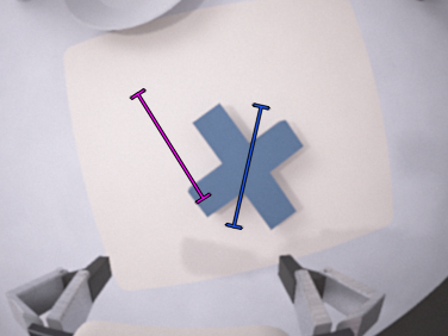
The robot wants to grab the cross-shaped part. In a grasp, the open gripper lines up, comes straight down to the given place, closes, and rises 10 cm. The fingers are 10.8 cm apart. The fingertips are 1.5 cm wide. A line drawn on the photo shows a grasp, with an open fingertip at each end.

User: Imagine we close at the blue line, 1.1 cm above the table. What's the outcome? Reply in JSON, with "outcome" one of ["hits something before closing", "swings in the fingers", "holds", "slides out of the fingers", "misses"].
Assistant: {"outcome": "holds"}
